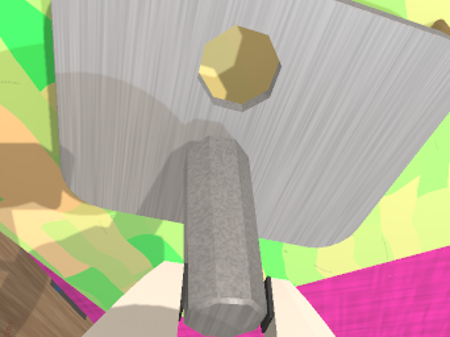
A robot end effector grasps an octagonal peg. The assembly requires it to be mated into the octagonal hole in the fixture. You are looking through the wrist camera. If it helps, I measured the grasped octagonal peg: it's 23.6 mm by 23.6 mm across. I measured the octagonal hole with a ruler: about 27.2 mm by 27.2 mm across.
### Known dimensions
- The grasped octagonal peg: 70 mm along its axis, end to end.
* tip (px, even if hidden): [215, 160]
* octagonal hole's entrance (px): [239, 72]
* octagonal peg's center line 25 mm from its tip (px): [218, 209]
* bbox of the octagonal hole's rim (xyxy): [198, 26, 279, 111]
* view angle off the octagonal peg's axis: 40°
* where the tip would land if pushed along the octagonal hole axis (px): [215, 143]
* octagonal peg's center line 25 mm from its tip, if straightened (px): [215, 205]
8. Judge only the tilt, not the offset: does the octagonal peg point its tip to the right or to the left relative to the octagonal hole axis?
left
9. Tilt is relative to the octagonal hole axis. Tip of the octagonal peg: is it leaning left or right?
Left.
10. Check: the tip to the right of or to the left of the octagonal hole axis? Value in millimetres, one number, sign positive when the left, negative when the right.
10
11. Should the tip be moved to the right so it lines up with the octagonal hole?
yes
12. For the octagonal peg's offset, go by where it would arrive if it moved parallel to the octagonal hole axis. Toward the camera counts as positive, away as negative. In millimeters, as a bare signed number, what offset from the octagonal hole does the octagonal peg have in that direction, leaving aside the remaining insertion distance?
-27
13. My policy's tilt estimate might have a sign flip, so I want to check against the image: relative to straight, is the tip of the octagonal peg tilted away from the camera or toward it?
The tip is tilted toward the camera.
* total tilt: 5°
